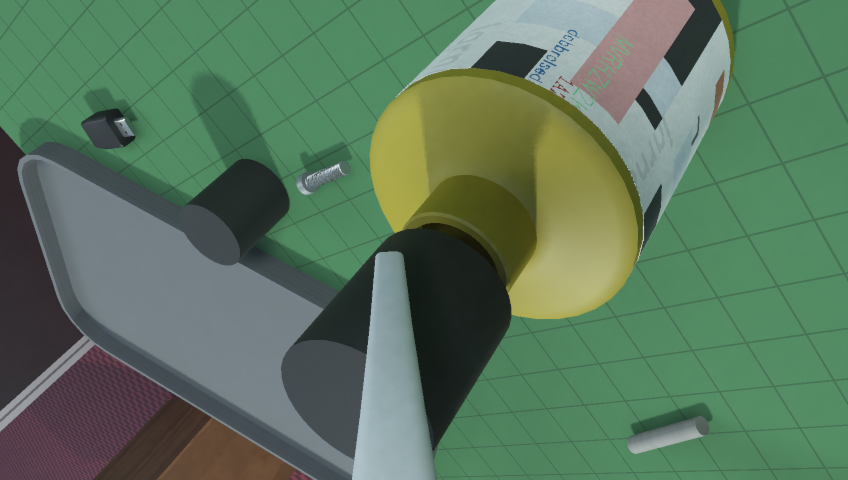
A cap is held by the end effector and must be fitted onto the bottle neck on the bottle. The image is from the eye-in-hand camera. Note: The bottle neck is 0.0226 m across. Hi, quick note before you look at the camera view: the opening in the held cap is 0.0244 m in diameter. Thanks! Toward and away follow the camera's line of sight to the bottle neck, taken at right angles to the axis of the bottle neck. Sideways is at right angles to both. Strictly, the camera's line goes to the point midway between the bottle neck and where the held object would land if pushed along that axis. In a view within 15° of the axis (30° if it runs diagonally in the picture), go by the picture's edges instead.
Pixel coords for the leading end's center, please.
[441, 291]
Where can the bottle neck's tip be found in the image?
[452, 263]
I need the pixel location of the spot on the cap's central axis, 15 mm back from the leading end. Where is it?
[401, 345]
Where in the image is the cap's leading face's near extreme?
[474, 247]
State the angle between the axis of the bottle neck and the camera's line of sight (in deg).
51
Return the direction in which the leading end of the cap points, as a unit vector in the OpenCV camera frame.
[0.46, -0.56, 0.69]
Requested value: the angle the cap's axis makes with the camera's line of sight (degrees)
48
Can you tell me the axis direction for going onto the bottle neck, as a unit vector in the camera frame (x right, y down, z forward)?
[0.49, -0.60, 0.63]
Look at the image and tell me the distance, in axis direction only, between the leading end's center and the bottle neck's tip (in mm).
5.7
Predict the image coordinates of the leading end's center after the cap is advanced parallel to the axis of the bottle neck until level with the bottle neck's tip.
[456, 271]
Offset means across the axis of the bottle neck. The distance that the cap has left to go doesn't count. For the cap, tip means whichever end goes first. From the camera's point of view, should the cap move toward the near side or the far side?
Toward the near side.
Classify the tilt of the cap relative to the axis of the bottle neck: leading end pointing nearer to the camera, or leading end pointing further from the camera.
further
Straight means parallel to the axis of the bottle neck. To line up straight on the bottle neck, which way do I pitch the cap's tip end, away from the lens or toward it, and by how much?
Toward the lens, 4°
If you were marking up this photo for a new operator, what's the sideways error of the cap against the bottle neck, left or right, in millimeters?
Right, 1.4 mm
